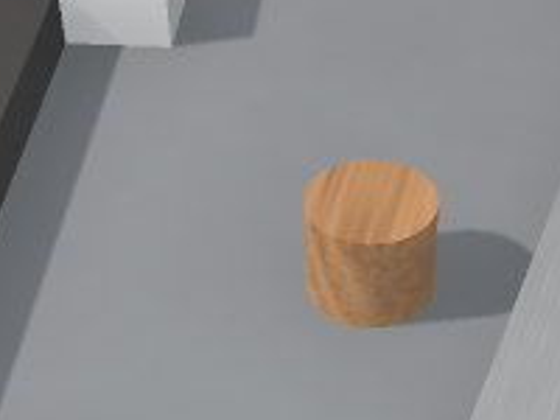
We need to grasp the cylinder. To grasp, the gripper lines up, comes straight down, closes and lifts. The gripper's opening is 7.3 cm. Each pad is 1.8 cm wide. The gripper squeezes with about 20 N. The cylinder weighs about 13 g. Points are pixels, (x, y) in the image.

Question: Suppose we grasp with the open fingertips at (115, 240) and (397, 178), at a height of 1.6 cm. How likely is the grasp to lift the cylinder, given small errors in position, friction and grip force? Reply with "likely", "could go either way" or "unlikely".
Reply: unlikely
